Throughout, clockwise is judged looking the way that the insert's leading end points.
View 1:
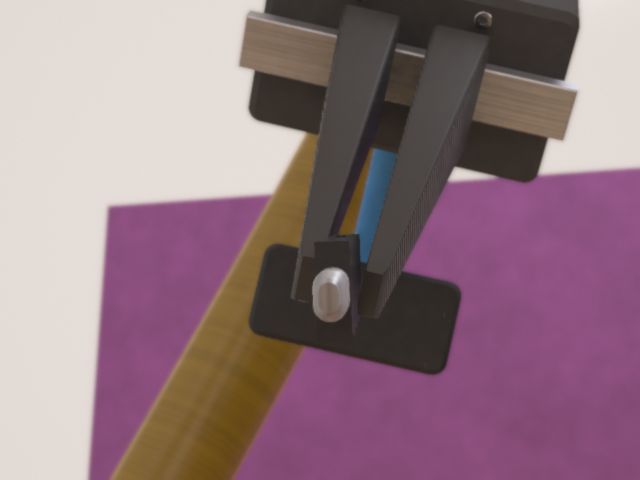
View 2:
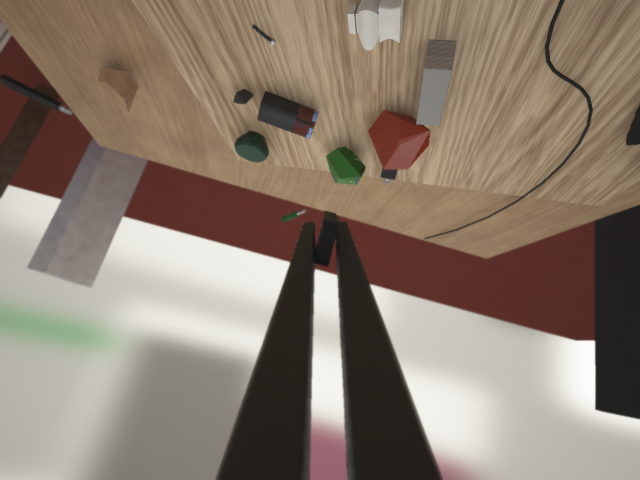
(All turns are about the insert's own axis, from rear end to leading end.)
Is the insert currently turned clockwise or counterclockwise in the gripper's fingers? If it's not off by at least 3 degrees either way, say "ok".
Clockwise

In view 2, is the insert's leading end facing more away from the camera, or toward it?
Away
